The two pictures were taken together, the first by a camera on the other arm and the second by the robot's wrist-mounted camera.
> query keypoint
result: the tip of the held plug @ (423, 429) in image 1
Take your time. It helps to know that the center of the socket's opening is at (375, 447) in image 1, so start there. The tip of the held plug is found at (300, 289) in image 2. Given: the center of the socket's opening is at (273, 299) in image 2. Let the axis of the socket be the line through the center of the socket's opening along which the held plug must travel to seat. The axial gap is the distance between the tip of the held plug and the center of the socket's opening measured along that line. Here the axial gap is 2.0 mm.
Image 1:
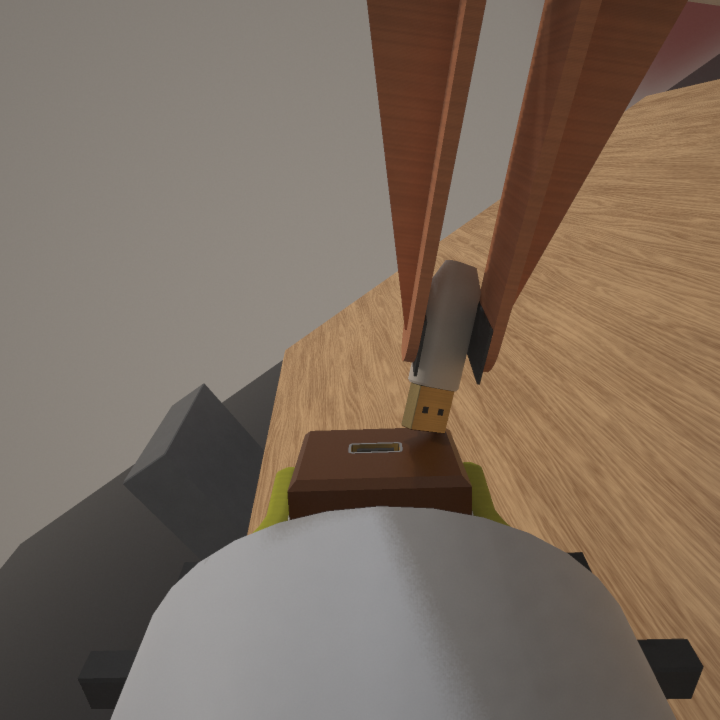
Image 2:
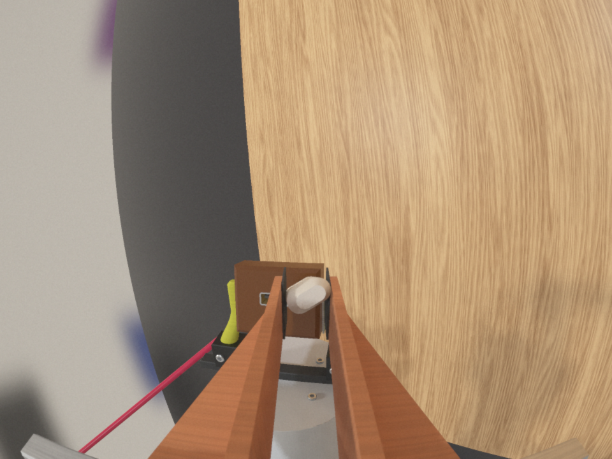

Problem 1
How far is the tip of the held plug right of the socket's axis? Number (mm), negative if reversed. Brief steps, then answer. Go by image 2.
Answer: Leading end at (300, 289), socket at (273, 299)
Gap along the axis ≈ 2.0 mm
Pushed straight in, it lands at (301, 288)
Its miss has a component of 27.6 px right
Scale that way ≈ 2.13 px/mm
Offset = 27.6 / 2.13 = 13.0 mm
=> 13.0

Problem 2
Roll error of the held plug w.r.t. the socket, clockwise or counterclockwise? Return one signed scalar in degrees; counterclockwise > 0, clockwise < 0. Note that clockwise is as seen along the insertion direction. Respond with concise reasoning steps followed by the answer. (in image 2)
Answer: Across its leading end, its midline runs from (288, 295) to (311, 282)
Matched to the socket, that would run from (286, 288) to (313, 289)
So it's rolled about 31° counterclockwise
=> 31

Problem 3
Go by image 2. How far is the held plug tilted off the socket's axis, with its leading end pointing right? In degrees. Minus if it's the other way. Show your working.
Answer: Leading end at (300, 289)
30 mm back along its center line: (306, 293)
If it were straight, that would be at (284, 309)
The difference has a component of 21.2 px right
At about 2.77 px/mm, that's 21.2 / 2.77 = 7.7 mm
Its back end leans asin(7.7 / 30) = 15° that way, so its leading end points left
=> -15

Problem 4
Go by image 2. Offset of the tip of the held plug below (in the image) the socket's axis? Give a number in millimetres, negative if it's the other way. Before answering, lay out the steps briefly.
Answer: Leading end at (300, 289), socket at (273, 299)
Gap along the axis ≈ 2.0 mm
Pushed straight in, it lands at (301, 288)
Its miss has a component of 13.1 px up in the image
Scale that way ≈ 2.1 px/mm
Offset = 13.1 / 2.1 = 6.2 mm
=> -6.2

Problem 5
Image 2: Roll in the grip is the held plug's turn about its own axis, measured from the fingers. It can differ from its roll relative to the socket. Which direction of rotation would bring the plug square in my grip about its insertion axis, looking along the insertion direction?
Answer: Clockwise

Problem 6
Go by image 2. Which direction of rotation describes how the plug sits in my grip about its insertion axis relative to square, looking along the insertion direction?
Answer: Counterclockwise

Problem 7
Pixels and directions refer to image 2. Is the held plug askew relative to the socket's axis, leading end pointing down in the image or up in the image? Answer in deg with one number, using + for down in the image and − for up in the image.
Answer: 11

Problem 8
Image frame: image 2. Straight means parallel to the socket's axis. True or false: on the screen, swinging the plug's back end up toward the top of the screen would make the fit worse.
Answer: True
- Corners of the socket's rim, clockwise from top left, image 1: (351, 444), (399, 443), (400, 451), (350, 452)
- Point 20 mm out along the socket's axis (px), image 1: (372, 373)
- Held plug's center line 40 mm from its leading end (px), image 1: (456, 283)
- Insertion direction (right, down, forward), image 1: [0.04, 0.97, 0.24]
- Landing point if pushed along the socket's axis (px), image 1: (423, 436)

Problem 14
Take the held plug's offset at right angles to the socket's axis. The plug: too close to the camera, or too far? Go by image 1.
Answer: Too far

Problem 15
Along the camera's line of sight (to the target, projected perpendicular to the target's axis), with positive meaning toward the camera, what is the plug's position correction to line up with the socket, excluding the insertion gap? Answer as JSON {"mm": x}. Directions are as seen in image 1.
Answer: {"mm": 6.9}

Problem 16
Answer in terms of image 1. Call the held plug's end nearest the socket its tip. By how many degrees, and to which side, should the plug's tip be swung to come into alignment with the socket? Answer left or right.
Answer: 14 degrees, right
